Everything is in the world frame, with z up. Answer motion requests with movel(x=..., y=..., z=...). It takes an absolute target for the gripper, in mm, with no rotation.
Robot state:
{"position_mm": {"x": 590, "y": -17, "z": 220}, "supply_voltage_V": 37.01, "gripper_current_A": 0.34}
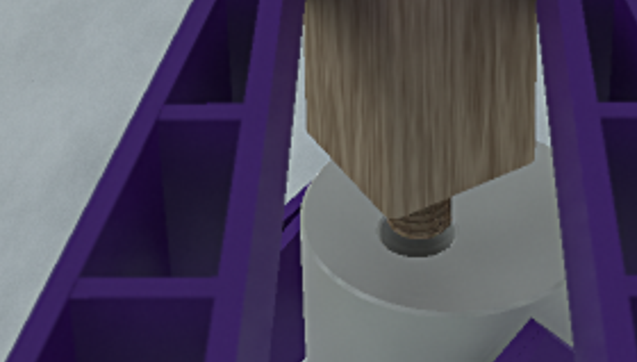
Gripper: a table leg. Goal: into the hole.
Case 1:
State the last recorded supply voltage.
37.01 V
